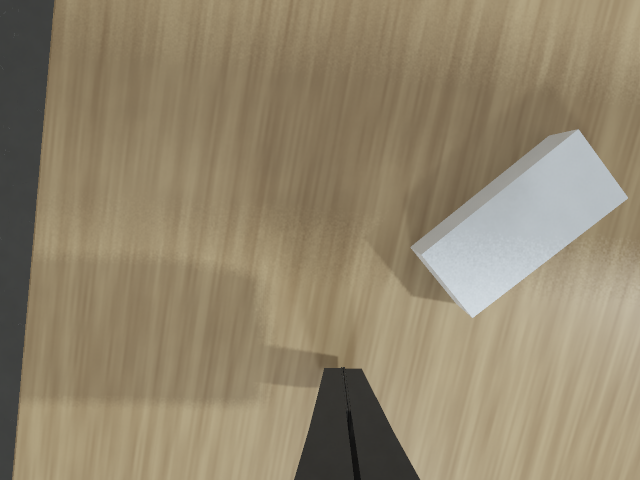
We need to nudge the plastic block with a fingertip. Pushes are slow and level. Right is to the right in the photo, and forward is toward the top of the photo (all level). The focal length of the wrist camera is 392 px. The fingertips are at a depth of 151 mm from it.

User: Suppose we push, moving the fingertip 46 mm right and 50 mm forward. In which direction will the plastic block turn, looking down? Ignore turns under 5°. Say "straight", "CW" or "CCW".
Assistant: straight

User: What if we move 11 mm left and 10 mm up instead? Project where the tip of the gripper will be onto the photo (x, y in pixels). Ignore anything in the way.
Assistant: (312, 397)
